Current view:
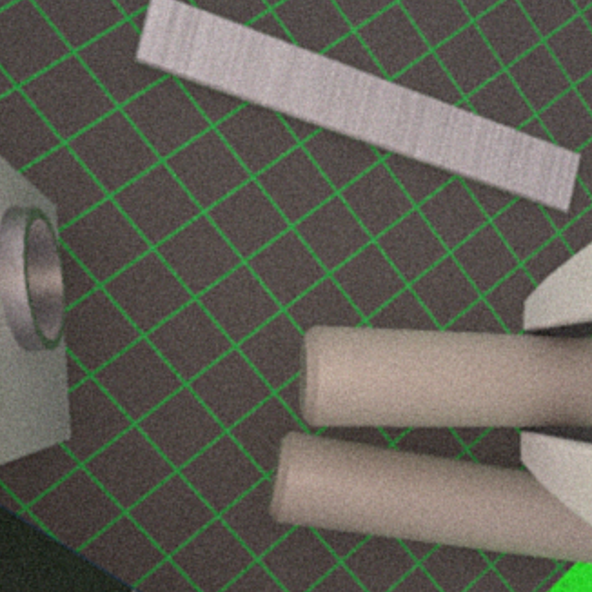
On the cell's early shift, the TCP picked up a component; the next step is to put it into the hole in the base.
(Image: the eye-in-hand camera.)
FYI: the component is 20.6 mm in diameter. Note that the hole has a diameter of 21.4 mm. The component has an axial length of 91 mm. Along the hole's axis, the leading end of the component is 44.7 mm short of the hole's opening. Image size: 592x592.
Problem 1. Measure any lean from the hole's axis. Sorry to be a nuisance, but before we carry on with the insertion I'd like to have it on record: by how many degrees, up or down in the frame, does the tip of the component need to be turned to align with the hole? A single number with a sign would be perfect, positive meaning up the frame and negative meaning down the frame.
-4°
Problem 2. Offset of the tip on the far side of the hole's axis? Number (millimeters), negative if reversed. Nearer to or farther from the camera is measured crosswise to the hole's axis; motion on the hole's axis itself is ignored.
1.4
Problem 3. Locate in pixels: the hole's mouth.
[46, 280]
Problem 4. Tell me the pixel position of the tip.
[302, 375]
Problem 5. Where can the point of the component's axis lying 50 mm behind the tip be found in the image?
[527, 380]
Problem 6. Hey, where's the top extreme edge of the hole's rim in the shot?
[41, 219]
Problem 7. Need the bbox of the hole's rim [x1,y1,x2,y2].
[27, 218, 62, 339]
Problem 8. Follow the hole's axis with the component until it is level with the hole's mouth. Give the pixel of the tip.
[57, 387]
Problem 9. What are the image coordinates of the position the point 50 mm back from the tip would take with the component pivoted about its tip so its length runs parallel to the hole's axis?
[527, 364]
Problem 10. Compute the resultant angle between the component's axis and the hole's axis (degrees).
4 degrees
